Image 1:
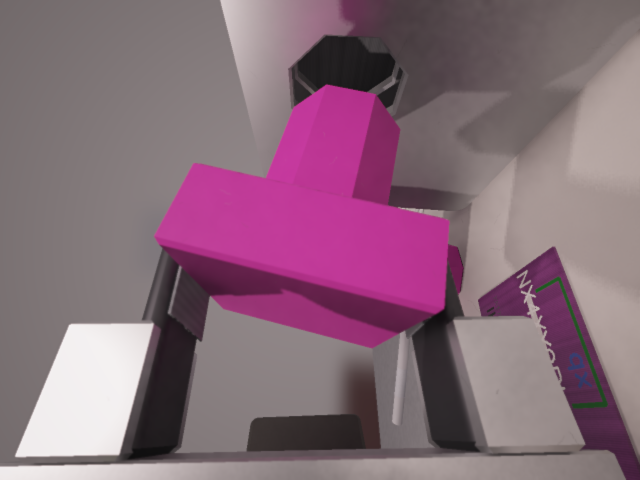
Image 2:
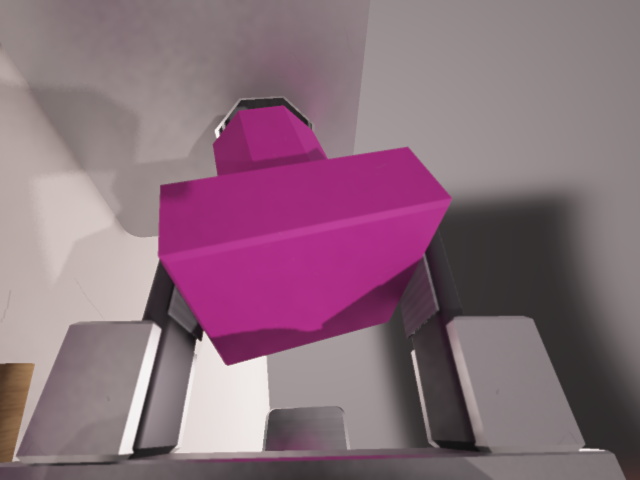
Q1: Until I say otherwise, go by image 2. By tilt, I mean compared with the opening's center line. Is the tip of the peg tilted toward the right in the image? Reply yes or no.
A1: no

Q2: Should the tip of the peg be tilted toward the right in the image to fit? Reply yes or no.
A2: yes

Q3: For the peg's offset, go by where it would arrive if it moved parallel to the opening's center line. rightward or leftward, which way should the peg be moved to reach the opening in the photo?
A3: rightward

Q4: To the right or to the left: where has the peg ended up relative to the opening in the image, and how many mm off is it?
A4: To the left, 1 mm

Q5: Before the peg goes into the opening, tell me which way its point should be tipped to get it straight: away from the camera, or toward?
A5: Away

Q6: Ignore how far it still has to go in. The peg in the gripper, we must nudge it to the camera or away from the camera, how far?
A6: Away from the camera, 5 mm.
